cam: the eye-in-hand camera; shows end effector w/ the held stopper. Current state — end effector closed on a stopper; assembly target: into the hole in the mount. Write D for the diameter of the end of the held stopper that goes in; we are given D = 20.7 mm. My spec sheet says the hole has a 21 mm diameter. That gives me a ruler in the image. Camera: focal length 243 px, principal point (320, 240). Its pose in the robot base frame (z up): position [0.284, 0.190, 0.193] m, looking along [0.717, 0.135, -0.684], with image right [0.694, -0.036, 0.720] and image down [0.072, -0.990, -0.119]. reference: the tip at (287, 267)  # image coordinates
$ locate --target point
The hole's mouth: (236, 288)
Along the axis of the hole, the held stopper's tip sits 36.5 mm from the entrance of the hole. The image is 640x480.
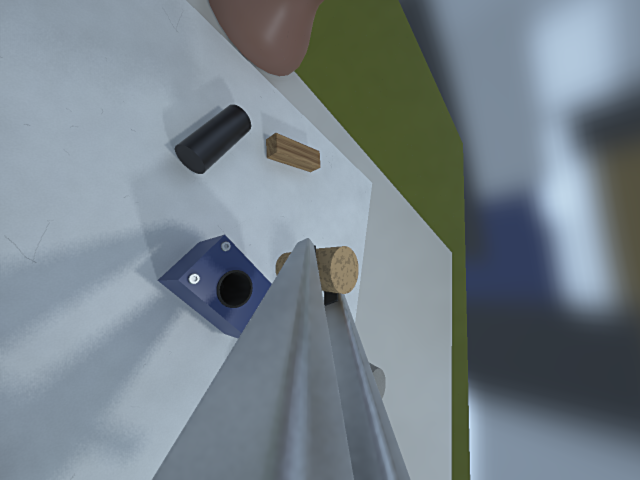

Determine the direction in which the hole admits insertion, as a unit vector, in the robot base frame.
[0.00, 0.00, -1.00]

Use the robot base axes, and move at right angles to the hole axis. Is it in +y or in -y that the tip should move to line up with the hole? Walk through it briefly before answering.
Move down in the image ≈ 11.9 mm, along [-0.03, -1.00, 0.00]
Move away from the camera ≈ -12.4 mm, along [1.00, -0.03, 0.00]
y: 11.9 × -1.0 + -12.4 × -0.03 = -11.5 mm
=> -y

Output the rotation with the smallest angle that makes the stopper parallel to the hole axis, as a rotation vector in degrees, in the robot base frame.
[-3, -2, 0]

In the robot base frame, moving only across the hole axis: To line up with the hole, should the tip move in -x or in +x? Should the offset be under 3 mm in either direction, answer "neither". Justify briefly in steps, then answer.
Move down in the image ≈ 11.9 mm, along [-0.03, -1.00, 0.00]
Move away from the camera ≈ -12.4 mm, along [1.00, -0.03, 0.00]
x: 11.9 × -0.03 + -12.4 × 1.0 = -12.8 mm
=> -x

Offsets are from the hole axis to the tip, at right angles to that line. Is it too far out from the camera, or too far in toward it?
Too far out from the camera, 12.4 mm.

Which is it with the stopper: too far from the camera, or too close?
Too far from the camera, 12.4 mm.

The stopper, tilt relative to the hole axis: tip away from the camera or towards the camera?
Towards

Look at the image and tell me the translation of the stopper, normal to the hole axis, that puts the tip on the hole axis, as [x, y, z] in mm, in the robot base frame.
[-12.7, -11.5, 0.0]

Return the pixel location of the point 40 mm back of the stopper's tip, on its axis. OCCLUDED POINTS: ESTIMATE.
(343, 269)

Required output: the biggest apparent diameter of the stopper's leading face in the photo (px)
31 px

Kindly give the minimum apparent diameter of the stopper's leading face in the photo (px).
23 px

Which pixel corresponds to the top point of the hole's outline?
(236, 272)

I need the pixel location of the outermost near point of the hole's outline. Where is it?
(219, 289)

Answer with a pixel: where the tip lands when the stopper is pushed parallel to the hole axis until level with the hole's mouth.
(253, 270)

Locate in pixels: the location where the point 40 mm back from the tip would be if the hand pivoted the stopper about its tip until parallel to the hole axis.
(341, 264)

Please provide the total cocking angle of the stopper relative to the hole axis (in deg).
4 degrees
